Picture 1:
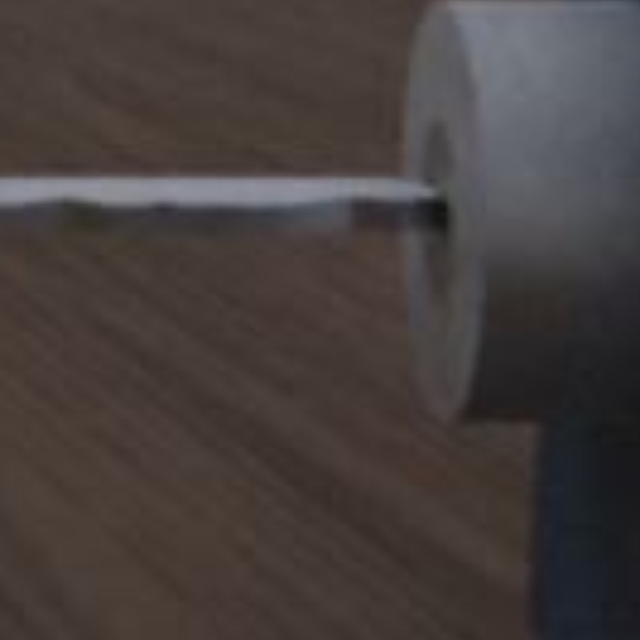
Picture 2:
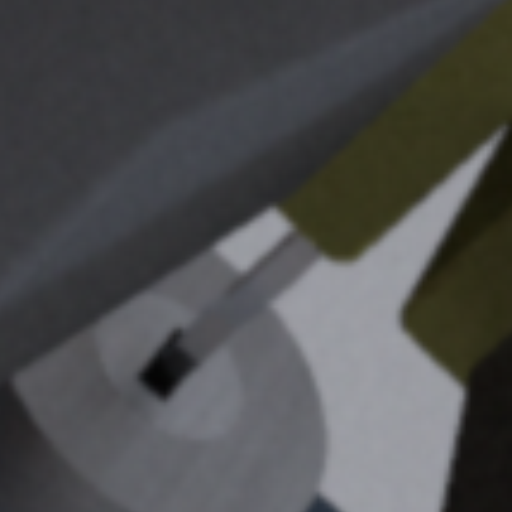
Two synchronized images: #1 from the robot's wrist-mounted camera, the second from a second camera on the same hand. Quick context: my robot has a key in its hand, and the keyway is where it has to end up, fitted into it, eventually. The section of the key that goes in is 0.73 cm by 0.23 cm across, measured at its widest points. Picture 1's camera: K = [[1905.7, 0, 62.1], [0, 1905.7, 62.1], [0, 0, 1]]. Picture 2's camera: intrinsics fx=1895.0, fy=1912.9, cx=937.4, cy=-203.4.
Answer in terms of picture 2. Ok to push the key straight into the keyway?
Yes. It's lined up and straight, so push it straight in.
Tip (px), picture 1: (436, 207)
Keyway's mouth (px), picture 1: (438, 209)
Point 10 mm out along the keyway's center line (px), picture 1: (299, 209)
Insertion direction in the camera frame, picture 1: [1.00, 0.00, 0.00]
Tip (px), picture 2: (173, 364)
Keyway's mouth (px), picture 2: (170, 364)
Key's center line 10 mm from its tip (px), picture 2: (264, 282)
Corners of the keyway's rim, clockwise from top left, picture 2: (176, 326), (204, 351), (164, 404), (135, 377)
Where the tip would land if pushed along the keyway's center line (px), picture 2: (172, 366)
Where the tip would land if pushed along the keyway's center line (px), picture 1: (438, 207)
